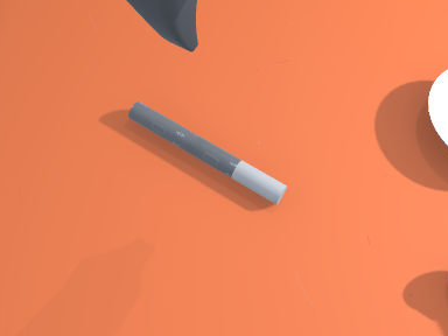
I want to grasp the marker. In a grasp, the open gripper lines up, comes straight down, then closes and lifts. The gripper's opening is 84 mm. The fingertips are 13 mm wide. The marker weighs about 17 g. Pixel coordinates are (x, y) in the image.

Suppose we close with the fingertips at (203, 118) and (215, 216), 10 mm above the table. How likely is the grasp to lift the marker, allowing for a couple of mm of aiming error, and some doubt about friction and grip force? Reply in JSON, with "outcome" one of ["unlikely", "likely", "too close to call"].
{"outcome": "too close to call"}
